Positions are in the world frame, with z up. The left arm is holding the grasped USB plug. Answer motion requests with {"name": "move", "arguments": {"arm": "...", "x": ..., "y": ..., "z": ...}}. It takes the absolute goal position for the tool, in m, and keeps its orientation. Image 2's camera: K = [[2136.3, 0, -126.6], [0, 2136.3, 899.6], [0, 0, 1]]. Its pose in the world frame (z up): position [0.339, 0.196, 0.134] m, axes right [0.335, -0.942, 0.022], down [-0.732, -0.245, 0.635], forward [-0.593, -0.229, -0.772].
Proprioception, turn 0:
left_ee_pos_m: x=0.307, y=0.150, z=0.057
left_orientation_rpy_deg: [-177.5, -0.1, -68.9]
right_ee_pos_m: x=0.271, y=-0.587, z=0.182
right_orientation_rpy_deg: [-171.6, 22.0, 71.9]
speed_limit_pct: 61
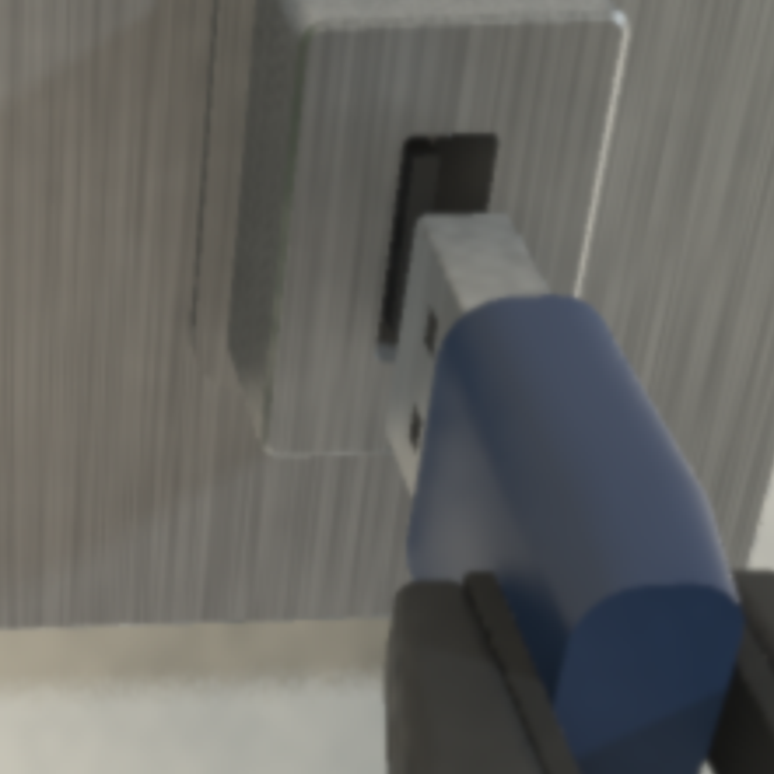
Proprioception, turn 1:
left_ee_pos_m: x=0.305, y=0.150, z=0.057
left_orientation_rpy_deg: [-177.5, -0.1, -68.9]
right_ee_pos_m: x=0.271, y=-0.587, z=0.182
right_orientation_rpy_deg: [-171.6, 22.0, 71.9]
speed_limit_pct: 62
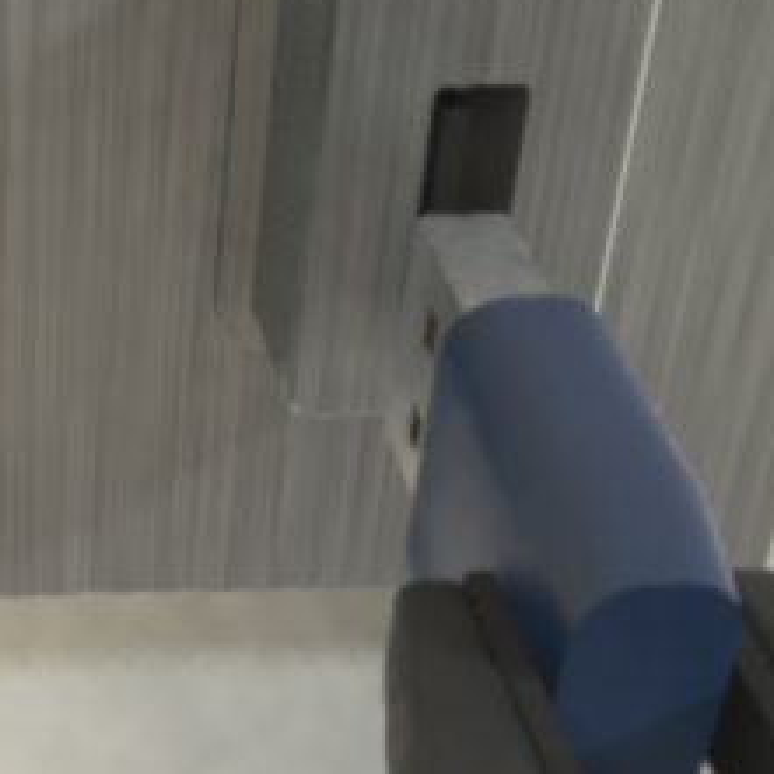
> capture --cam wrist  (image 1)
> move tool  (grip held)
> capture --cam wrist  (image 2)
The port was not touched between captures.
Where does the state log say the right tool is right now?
x=0.271, y=-0.587, z=0.182
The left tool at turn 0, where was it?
x=0.307, y=0.150, z=0.057
